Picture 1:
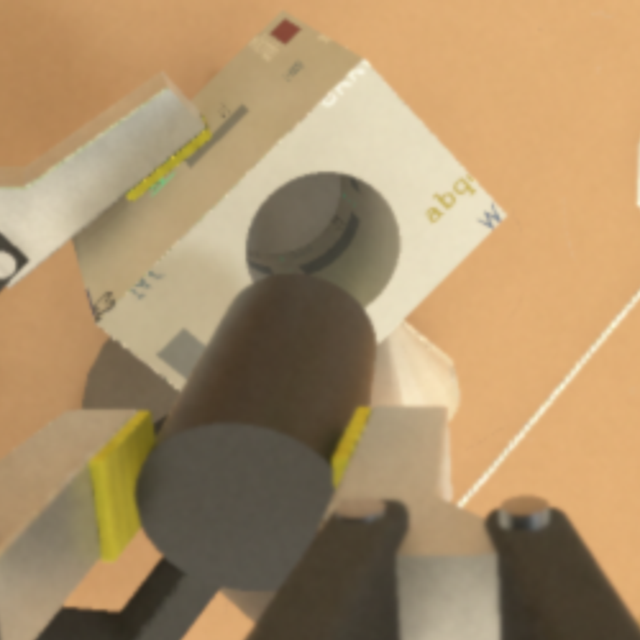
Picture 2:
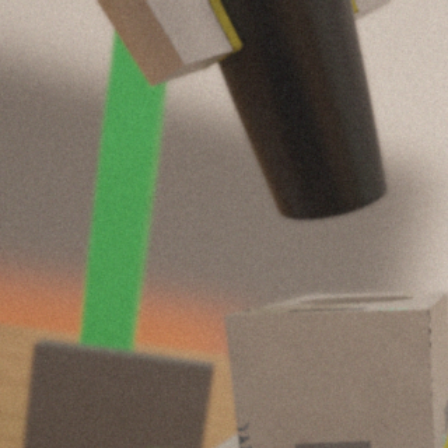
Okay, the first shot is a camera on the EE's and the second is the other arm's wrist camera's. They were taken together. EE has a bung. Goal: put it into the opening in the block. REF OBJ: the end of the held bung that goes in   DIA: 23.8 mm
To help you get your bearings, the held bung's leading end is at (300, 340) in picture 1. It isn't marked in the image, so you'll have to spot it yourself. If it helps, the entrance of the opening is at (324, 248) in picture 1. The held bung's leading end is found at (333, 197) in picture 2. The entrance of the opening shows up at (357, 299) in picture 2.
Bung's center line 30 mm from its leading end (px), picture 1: (257, 470)
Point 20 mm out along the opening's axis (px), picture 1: (358, 288)
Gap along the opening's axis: 20.6 mm
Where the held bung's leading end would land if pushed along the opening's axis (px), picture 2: (342, 303)
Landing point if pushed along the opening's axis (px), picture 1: (270, 294)
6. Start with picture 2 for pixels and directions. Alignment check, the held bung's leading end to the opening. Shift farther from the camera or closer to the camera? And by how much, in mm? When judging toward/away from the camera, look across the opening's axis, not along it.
Farther, 10.5 mm
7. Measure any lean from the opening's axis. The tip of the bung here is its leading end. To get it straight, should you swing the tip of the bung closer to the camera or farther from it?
closer
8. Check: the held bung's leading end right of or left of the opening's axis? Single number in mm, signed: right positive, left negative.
-3.1
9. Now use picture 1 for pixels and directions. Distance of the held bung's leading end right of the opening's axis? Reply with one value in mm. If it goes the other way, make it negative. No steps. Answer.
-9.1
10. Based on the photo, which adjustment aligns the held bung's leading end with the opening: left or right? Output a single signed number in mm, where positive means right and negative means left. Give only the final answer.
9.1
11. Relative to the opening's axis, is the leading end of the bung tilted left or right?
Right
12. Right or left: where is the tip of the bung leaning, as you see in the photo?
right
